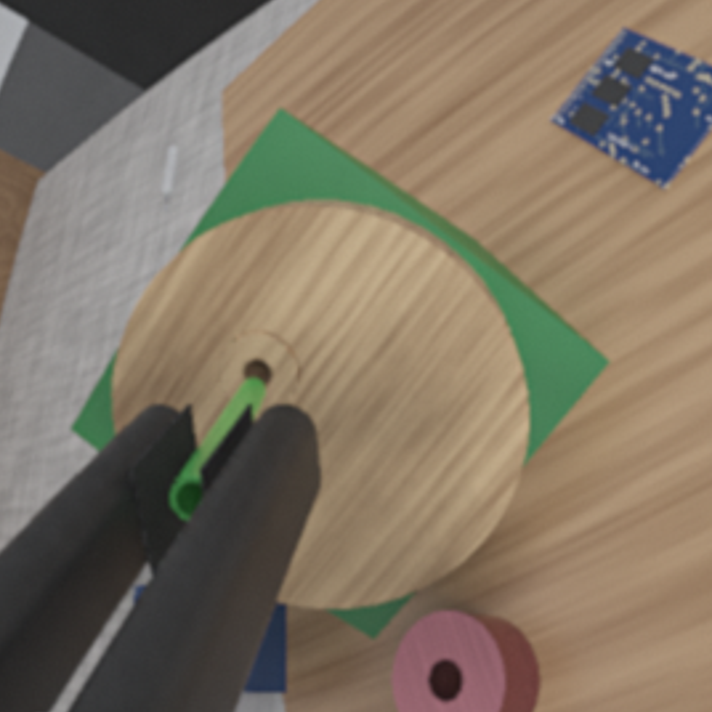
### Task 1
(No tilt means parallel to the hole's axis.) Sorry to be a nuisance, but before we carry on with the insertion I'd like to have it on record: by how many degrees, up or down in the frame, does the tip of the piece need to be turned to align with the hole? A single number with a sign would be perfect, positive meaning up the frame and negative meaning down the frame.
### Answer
+8°
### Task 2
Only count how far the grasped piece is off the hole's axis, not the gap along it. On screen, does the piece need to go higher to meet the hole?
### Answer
Yes
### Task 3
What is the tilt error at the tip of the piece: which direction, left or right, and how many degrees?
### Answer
Left, 8°
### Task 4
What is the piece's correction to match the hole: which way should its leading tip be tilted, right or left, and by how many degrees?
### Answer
Right, 8 degrees
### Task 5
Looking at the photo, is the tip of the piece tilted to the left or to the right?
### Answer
To the left.
